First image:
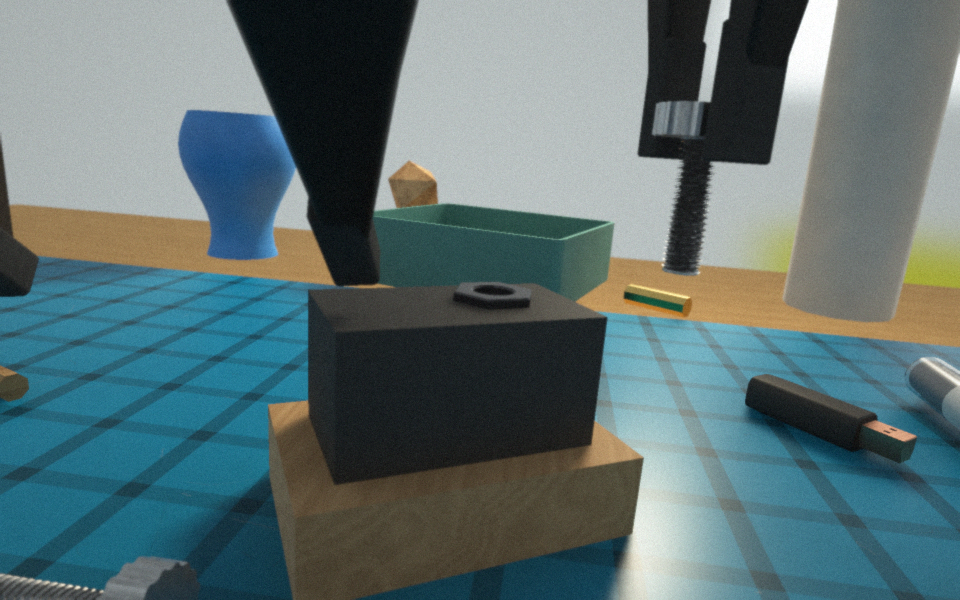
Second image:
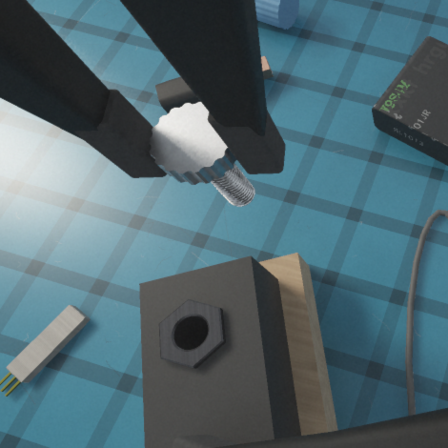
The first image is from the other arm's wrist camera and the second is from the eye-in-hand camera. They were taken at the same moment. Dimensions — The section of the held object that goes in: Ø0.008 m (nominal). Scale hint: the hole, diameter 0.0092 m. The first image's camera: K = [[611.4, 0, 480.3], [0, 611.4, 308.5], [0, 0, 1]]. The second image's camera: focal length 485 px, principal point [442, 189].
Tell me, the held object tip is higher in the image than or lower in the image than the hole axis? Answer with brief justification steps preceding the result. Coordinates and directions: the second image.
Tip at [241, 194], hole at [190, 332]
Gap along the axis ≈ 7.8 mm
Pushed straight in, it lands at [250, 204]
Its miss has a component of 129.6 px up in the image
Scale that way ≈ 3.38 px/mm
Offset = 129.6 / 3.38 = 38.3 mm
=> Higher
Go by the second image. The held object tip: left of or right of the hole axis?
Right
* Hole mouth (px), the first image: [493, 290]
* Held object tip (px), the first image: [680, 272]
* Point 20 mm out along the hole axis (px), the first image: [500, 200]
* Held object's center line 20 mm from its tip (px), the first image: [694, 176]
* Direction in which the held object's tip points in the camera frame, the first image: [-0.07, 0.96, 0.25]
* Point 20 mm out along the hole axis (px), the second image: [153, 320]
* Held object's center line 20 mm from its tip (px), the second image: [215, 163]
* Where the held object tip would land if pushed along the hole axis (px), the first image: [674, 307]
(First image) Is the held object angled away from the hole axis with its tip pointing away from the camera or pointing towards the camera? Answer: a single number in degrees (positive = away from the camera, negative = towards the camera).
0
